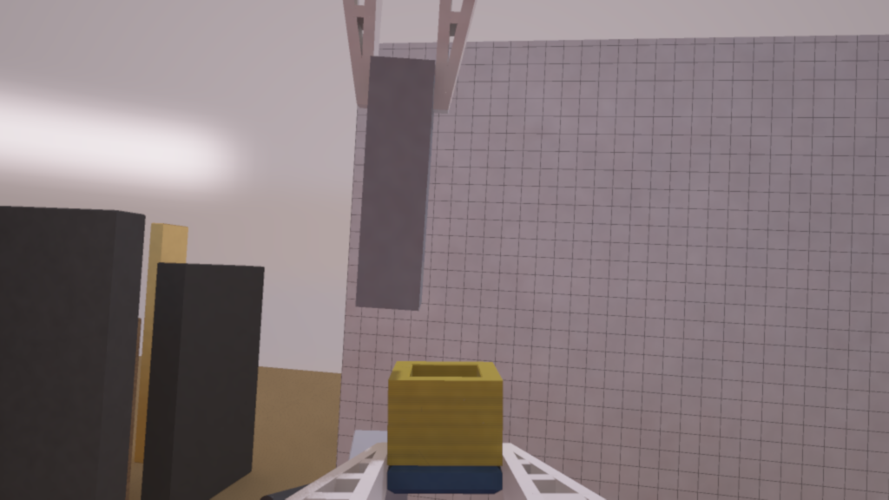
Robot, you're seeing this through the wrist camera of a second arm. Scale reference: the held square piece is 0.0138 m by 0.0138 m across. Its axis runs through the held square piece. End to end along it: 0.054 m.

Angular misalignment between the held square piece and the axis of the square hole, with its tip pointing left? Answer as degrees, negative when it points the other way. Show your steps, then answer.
Tip at (390, 304)
50 mm back along its center line: (404, 83)
If it were straight, that would be at (392, 87)
The difference has a component of 11.9 px right
At about 4.41 px/mm, that's 11.9 / 4.41 = 2.7 mm
Its tail end leans asin(2.7 / 50) = 3° that way, so its tip points left
Answer: 3
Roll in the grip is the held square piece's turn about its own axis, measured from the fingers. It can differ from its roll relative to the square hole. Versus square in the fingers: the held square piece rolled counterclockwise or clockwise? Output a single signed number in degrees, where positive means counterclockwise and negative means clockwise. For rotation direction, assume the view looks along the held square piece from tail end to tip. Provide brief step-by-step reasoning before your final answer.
Across its tip, its midline runs from (360, 302) to (420, 306)
Square in the fingers, that would run from (360, 302) to (420, 306)
So it's rolled about 0°
Answer: 0
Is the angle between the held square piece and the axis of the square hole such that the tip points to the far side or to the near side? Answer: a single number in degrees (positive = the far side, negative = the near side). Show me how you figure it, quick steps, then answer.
Tip at (390, 304)
50 mm back along its center line: (404, 83)
If it were straight, that would be at (392, 87)
The difference has a component of 5.4 px to the near side
At about 1.4 px/mm, that's 5.4 / 1.4 = 3.9 mm
Its tail end leans asin(3.9 / 50) = 4° that way, so its tip points to the far side
Answer: 4
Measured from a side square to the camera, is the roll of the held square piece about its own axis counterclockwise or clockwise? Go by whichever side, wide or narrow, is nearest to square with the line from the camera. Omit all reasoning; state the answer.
Clockwise
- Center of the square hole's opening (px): (445, 370)
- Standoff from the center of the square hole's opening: 15.0 mm
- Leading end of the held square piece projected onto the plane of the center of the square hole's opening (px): (389, 370)
